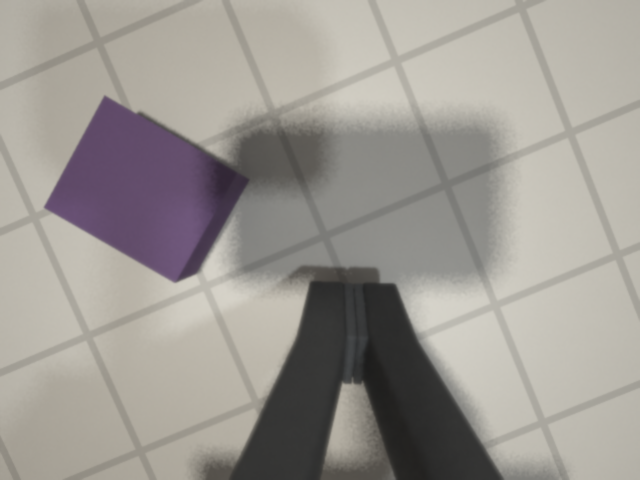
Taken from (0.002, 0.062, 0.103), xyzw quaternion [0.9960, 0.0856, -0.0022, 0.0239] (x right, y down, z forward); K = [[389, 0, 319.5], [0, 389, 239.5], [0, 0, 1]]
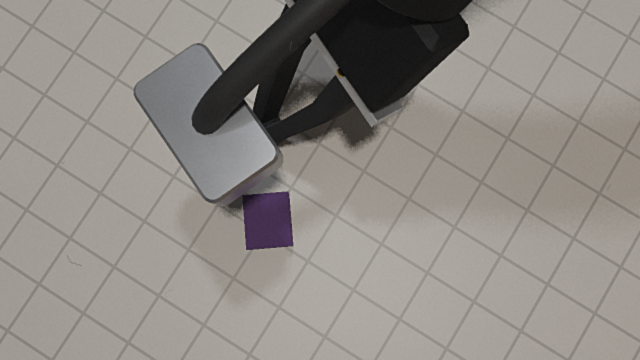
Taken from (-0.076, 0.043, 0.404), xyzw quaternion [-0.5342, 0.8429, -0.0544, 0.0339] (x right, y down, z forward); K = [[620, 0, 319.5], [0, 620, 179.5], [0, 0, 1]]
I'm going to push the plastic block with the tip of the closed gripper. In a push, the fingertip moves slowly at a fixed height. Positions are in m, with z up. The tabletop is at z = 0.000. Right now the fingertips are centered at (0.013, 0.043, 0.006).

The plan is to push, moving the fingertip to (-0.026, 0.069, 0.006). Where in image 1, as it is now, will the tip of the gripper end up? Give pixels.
(214, 175)

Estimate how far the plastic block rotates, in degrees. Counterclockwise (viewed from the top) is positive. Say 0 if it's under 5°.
25

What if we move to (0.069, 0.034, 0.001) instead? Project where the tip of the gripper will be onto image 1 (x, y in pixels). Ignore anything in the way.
(553, 371)

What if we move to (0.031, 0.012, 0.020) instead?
(410, 471)

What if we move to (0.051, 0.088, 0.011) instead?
(547, 148)
